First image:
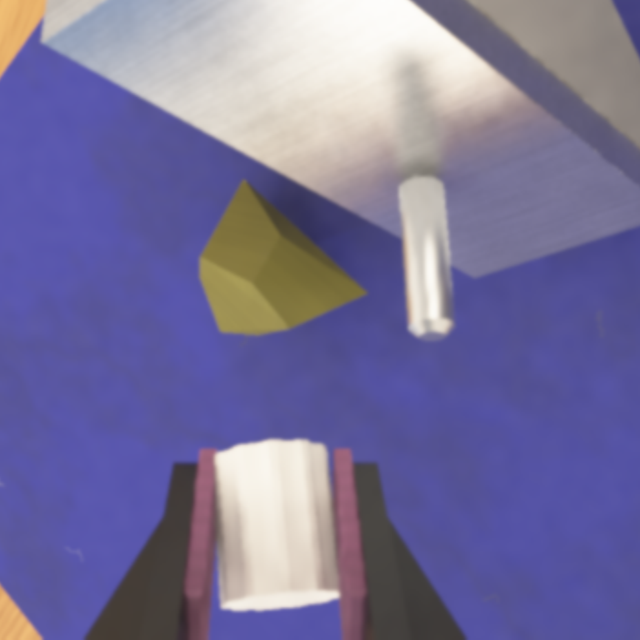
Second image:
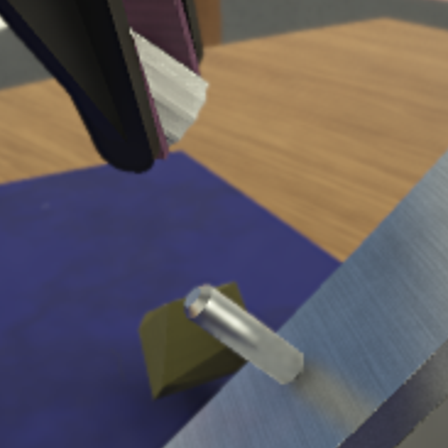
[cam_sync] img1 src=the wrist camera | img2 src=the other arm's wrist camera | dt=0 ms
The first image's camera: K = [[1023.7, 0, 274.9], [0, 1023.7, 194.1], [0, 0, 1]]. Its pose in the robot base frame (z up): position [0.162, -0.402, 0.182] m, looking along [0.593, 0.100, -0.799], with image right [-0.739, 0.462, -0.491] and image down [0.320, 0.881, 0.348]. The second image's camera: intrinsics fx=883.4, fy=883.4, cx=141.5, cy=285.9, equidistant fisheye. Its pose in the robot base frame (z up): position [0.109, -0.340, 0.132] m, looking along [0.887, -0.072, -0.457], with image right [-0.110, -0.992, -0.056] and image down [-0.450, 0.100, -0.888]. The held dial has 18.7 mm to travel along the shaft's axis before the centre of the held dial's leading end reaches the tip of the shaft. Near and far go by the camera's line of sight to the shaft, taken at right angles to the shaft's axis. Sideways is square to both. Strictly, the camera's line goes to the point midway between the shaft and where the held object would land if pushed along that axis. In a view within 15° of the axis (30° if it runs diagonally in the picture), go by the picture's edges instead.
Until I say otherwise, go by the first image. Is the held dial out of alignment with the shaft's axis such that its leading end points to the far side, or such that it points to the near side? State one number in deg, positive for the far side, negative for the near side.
0
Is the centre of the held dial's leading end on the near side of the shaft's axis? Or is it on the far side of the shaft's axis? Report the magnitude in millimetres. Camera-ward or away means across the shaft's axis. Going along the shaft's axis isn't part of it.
Near side, 9.2 mm
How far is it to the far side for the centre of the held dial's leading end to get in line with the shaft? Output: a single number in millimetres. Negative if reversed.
9.2
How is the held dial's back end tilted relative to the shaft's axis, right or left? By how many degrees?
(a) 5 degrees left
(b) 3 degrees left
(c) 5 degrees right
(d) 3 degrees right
c
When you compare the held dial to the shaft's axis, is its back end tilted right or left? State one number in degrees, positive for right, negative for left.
5
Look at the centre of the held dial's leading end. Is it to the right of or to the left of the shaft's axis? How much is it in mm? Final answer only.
Left, 22.2 mm
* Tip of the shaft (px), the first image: (432, 336)
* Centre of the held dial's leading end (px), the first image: (269, 455)
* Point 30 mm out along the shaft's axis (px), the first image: (449, 559)
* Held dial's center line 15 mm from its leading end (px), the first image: (280, 581)
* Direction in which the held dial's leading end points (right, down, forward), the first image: [-0.09, -0.88, 0.47]
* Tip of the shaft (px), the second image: (192, 297)
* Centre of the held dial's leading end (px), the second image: (179, 115)
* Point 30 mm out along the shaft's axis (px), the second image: (49, 194)
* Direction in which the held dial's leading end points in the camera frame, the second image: [0.79, 0.46, 0.41]
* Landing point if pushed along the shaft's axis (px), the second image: (259, 180)
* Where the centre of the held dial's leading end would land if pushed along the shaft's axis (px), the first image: (269, 316)
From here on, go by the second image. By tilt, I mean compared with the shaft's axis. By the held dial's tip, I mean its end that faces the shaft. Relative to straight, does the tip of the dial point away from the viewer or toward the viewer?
away
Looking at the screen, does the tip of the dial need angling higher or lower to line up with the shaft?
Lower
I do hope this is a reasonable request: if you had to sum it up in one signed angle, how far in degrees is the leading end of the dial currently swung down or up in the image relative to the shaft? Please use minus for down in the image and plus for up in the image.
+4°
